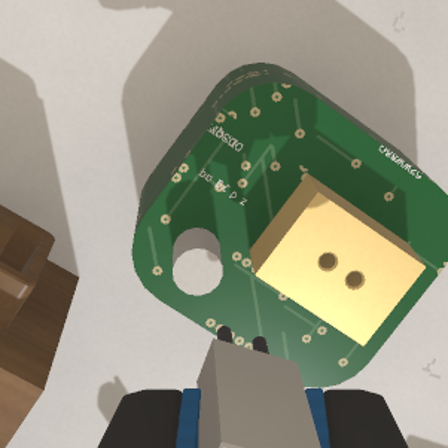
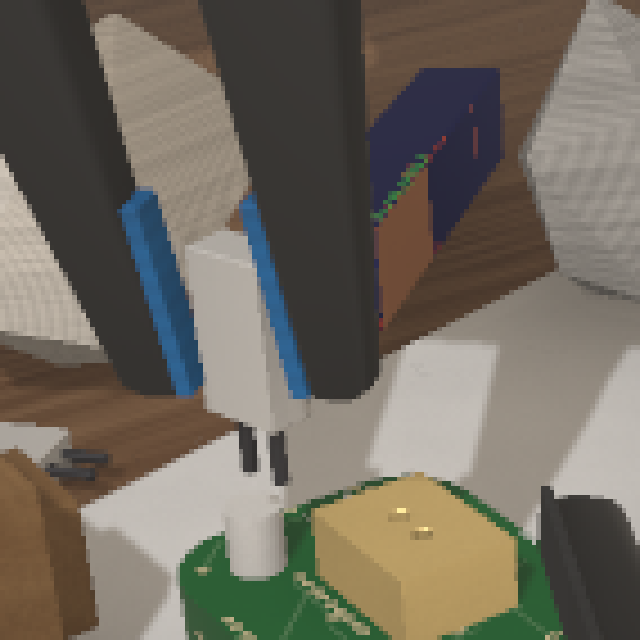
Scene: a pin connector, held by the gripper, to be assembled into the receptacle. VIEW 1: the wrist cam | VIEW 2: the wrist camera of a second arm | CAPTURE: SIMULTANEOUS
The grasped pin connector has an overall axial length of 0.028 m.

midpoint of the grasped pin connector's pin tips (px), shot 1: (241,337)
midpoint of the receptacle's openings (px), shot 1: (341,271)
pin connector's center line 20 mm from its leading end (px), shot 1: (256,431)
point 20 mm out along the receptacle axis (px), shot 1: (376,342)
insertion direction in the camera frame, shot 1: [-0.09, -0.19, 0.98]
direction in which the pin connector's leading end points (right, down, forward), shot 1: [-0.09, -0.19, 0.98]
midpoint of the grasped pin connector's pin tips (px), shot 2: (266,475)
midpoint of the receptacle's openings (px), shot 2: (411,524)
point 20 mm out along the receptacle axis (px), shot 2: (398,368)
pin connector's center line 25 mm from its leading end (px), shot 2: (242,273)
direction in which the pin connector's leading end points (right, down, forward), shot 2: [0.09, 0.88, 0.47]
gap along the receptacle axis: 7.3 mm
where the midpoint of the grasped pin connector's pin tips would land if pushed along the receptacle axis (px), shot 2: (272,530)
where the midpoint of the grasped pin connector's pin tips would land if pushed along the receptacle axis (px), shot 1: (237,311)
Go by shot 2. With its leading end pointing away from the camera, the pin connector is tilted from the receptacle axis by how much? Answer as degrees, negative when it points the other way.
0
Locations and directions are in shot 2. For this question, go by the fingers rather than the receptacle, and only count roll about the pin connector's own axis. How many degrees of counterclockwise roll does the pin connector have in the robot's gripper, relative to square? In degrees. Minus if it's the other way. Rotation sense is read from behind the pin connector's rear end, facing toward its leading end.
-20
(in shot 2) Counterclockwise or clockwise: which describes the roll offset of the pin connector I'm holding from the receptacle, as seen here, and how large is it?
Counterclockwise, 16°.
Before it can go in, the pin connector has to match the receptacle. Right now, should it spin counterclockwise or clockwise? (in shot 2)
clockwise
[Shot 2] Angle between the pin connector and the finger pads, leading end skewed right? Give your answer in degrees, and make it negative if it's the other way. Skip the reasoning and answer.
-5
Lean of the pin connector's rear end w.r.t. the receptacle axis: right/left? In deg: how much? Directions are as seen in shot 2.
0°
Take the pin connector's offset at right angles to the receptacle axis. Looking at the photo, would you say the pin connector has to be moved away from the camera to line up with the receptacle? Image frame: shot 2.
No
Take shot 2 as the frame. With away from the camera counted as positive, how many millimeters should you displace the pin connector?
-1.6 mm
